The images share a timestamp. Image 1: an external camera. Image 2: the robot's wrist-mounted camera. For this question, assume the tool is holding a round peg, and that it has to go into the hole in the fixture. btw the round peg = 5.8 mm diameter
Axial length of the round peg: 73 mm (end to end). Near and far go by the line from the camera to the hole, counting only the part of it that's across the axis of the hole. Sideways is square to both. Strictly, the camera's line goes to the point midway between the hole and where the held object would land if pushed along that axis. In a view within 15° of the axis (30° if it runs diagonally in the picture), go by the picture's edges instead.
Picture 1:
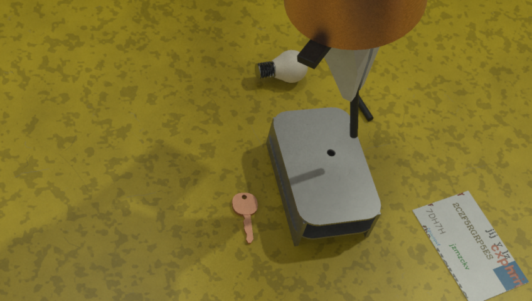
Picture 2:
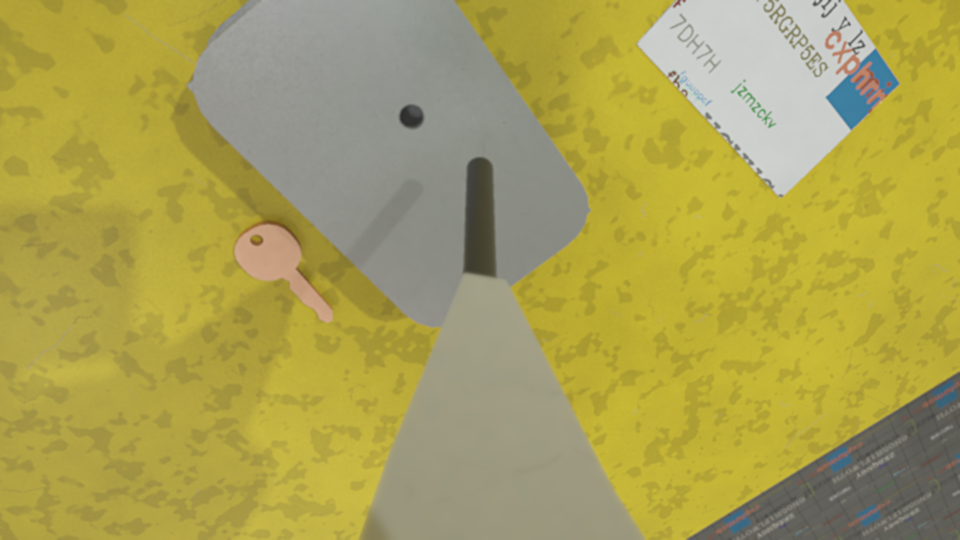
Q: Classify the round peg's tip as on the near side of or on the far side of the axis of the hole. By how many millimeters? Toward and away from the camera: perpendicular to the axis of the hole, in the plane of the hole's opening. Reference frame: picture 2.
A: 6 mm to the far side
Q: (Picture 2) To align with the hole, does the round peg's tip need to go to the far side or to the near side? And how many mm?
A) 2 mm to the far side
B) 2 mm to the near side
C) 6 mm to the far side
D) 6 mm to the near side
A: D
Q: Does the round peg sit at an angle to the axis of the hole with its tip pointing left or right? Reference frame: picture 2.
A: Right
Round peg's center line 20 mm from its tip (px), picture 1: [354, 118]
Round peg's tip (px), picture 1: [353, 135]
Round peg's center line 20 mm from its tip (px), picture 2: [479, 218]
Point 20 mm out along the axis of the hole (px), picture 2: [423, 144]
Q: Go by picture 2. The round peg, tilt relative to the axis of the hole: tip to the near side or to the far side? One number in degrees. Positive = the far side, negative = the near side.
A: -1
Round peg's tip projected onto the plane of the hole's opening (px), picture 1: [343, 160]
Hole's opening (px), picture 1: [331, 152]
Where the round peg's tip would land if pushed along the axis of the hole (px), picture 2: [452, 122]
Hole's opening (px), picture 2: [411, 117]
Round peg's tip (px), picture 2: [479, 168]
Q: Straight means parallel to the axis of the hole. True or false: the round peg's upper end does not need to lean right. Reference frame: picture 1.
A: false
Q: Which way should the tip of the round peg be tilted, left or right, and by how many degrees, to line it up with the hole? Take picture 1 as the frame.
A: Left, 12 degrees
